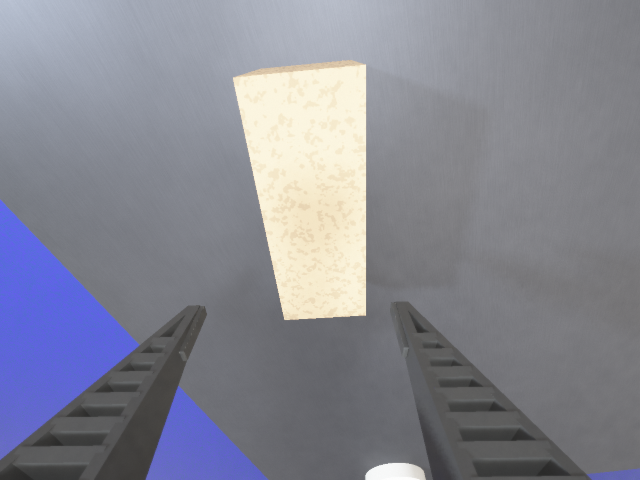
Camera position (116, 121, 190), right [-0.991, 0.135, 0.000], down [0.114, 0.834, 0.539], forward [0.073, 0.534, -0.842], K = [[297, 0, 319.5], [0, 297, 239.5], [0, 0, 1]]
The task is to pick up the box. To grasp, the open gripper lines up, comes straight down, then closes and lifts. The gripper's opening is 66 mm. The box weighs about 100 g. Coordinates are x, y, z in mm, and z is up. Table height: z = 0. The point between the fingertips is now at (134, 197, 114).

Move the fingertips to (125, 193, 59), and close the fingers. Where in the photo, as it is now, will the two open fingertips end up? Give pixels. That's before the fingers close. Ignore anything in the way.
(256, 223) and (386, 220)

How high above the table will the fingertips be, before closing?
59 mm

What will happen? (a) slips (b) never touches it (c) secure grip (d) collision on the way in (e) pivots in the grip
c

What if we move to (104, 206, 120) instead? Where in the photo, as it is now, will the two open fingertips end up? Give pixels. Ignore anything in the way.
(292, 333) and (481, 330)

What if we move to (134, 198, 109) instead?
(211, 302) and (387, 298)
